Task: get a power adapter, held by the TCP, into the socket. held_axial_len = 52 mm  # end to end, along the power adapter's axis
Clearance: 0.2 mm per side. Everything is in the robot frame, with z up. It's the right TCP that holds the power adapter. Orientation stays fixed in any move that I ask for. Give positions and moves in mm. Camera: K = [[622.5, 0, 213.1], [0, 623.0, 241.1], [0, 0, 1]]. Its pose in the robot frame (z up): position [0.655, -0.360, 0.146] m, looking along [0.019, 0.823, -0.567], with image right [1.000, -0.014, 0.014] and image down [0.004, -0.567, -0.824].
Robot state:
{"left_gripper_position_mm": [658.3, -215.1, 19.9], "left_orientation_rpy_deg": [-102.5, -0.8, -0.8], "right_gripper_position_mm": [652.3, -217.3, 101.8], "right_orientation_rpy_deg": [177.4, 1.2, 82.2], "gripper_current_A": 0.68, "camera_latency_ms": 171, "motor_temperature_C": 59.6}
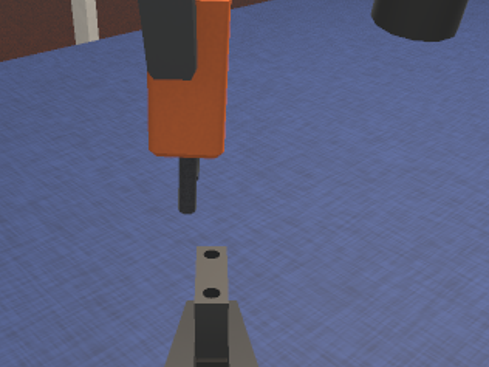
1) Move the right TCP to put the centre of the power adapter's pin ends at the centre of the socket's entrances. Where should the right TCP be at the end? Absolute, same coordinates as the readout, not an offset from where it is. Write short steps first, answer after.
Now at [652.3, -217.3, 101.8]
Move by [6.1, -1.4, -24.3]
x: 652.3 + 6.1 = 658.4
y: -217.3 - 1.4 = -218.7
z: 101.8 - 24.3 = 77.5
So: [658.4, -218.7, 77.5]

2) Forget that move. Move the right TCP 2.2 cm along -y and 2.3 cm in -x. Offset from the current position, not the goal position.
[-23.0, -22.0, 0.0]
